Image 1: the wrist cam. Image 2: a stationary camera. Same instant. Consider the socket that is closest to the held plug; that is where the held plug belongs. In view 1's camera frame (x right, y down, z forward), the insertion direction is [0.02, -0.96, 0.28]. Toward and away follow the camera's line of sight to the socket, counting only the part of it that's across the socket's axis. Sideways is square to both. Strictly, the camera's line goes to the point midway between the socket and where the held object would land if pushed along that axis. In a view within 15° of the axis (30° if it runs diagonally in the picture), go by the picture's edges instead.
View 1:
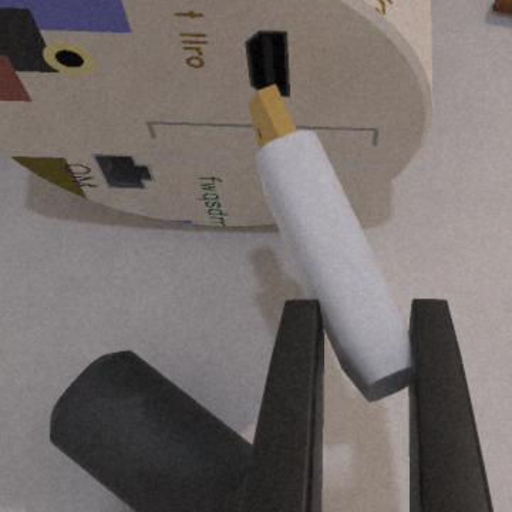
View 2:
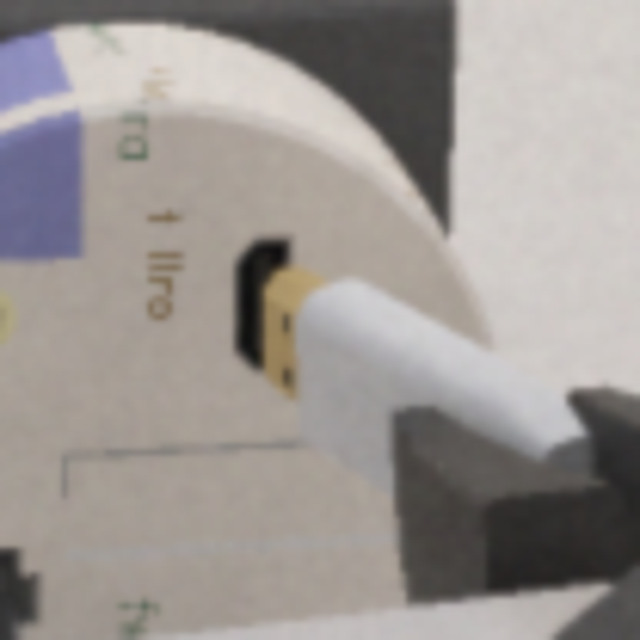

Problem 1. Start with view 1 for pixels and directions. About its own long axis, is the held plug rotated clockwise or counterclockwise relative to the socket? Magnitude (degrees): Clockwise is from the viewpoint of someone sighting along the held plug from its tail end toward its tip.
Counterclockwise, 3.5°

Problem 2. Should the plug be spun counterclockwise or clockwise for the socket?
Clockwise

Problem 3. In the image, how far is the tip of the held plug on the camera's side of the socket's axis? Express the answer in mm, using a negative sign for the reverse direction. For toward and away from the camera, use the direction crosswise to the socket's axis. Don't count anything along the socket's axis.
1.2

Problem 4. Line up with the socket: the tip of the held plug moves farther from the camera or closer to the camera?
Farther

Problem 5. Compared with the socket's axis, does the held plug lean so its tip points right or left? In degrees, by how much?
Left, 24.4°

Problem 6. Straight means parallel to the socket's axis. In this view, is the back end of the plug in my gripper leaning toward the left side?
No

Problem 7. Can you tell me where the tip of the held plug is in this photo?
[265, 116]

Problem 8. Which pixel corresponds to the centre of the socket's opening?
[268, 65]

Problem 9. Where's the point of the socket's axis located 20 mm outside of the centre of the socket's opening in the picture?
[262, 181]

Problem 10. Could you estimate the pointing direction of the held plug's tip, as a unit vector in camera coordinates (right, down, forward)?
[-0.40, -0.89, 0.24]

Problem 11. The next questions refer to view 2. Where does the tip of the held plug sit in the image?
[280, 331]

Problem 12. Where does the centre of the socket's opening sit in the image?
[262, 305]

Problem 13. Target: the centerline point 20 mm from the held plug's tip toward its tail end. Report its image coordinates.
[398, 401]

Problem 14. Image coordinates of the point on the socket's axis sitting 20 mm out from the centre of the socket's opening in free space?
[299, 382]

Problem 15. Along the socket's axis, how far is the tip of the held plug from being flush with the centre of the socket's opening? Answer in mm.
9.8 mm

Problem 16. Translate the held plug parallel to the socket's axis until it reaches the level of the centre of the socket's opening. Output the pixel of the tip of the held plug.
[263, 294]

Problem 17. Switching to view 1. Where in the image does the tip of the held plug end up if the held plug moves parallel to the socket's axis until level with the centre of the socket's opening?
[268, 60]
